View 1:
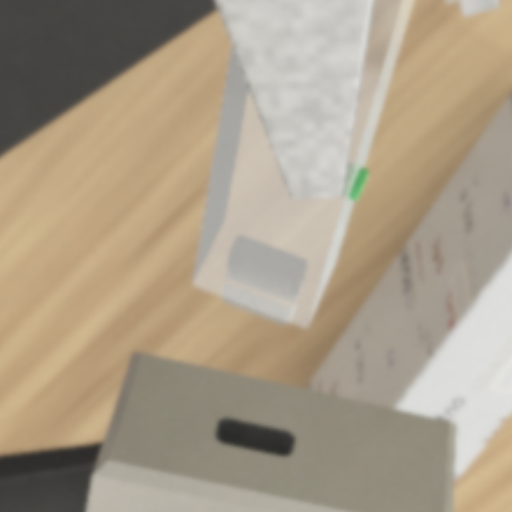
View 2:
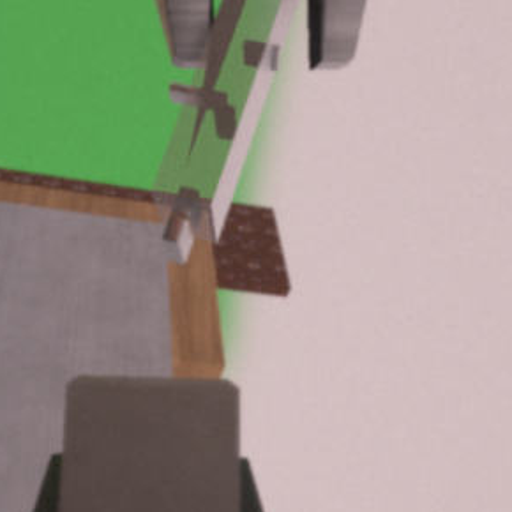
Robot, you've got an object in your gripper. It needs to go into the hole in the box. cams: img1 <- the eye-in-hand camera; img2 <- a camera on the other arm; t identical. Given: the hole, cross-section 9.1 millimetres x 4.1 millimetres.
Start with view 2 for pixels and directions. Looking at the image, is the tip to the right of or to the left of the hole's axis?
Right
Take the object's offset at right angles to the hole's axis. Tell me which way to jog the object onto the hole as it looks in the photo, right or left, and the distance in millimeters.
Left, 1.9 millimeters
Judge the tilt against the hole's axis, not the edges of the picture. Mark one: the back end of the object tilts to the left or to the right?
right
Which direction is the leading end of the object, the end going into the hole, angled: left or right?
left
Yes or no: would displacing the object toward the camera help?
No
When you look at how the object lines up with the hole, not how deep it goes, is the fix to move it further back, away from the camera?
Yes
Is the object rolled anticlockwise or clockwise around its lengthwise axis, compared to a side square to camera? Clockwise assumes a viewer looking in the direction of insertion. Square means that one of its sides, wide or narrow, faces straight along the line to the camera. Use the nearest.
Clockwise
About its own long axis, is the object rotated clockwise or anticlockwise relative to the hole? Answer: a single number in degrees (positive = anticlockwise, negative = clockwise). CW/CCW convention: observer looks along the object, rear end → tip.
-10
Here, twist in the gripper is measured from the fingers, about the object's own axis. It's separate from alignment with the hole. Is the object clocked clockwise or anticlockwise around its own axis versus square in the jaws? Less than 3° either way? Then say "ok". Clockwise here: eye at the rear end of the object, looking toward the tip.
Clockwise
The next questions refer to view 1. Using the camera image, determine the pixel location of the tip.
[258, 303]
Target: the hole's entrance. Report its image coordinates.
[255, 437]
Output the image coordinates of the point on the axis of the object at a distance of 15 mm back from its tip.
[277, 223]
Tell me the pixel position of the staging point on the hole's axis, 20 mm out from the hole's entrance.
[288, 309]
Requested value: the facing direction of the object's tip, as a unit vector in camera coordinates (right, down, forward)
[-0.21, 0.57, 0.79]
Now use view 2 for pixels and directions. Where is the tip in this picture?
[173, 252]
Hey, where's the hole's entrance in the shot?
[157, 397]
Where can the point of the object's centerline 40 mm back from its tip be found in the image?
[250, 34]
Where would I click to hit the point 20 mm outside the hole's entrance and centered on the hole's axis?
[160, 269]
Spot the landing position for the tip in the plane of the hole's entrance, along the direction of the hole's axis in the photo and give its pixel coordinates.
[170, 394]
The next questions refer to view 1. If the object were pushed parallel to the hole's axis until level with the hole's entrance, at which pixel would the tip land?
[224, 441]
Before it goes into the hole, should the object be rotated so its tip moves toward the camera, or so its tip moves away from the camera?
It should be rotated so its tip moves toward the camera.
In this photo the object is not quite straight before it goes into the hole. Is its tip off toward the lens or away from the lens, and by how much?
Away from the lens, 17°
